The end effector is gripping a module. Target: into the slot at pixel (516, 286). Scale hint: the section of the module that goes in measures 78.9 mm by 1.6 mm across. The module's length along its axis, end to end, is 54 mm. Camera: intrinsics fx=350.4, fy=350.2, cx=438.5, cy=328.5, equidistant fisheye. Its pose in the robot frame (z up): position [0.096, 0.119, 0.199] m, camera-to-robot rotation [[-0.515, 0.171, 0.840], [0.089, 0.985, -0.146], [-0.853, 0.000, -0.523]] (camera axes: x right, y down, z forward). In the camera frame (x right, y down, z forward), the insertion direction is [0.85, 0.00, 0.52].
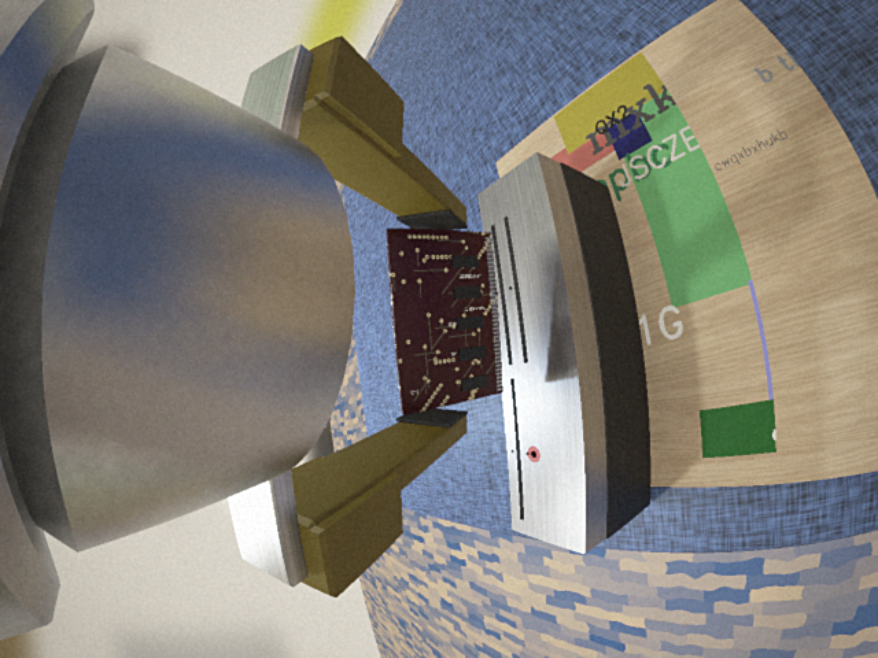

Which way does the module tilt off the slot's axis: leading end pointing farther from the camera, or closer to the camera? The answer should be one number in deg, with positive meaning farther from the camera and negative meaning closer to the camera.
-3
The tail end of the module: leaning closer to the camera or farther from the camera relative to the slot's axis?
farther
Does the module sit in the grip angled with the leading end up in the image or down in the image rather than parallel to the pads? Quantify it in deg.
up, 5°
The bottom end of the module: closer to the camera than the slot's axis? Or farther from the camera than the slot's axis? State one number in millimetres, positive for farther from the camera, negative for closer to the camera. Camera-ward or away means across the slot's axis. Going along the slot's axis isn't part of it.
-4.7
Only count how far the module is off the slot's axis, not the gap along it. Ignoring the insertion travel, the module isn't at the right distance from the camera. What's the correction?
Move it farther from the camera.
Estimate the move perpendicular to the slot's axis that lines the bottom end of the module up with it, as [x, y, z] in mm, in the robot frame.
[0.5, -14.8, 0.0]
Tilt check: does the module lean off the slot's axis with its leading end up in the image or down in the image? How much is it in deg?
up, 6°
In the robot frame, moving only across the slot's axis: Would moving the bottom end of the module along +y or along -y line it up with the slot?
-y
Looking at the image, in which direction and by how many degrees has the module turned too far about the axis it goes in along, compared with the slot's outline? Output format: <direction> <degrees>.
clockwise 10
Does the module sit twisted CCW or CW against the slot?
It sits twisted 10° CW.
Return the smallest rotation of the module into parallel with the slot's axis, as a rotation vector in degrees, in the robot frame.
[5, -4, 0]
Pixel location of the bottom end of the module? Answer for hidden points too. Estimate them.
[497, 312]
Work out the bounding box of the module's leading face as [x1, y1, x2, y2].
[489, 236, 503, 389]
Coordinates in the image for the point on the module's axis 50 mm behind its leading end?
[401, 321]
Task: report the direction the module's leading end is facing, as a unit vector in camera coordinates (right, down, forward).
[0.88, -0.09, 0.47]
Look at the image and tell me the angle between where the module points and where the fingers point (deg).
41°
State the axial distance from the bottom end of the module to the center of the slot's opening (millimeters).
16.0 mm
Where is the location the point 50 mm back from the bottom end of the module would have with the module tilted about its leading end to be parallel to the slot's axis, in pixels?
[404, 309]
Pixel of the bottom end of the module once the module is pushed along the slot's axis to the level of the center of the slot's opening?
[520, 313]
